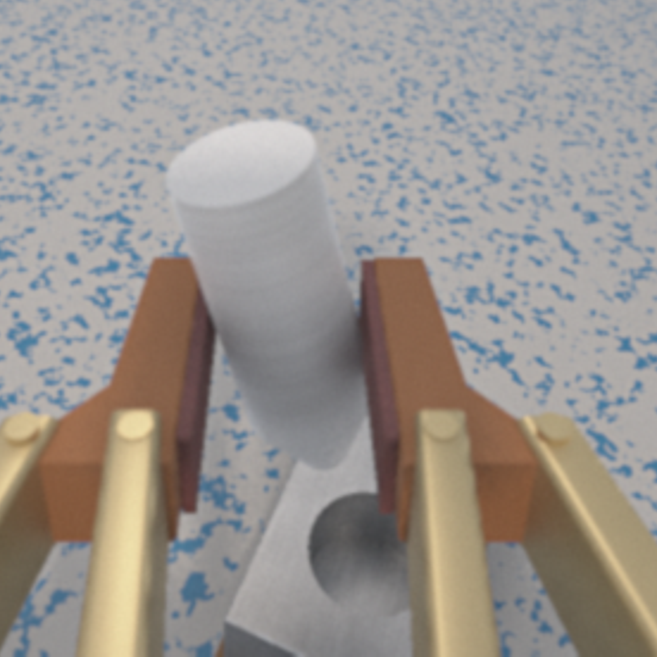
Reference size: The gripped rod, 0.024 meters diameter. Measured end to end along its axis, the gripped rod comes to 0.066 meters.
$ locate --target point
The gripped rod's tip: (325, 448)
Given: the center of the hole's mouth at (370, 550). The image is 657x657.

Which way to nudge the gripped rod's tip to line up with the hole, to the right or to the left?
right

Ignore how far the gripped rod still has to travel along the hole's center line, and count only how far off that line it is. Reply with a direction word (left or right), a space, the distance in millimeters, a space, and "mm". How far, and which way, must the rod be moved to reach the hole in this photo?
right 11.5 mm

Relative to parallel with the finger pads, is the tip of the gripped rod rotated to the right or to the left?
right

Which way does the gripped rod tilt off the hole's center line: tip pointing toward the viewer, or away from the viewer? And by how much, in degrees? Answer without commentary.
1° toward

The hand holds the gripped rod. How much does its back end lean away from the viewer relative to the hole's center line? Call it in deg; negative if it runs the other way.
1

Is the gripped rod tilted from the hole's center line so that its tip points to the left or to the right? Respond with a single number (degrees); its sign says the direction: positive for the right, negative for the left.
15
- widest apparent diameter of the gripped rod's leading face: 50 px
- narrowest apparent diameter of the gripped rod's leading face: 41 px
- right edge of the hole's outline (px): (433, 563)
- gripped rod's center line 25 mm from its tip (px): (297, 353)

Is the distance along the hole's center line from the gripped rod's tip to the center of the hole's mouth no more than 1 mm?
no
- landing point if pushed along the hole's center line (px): (315, 549)
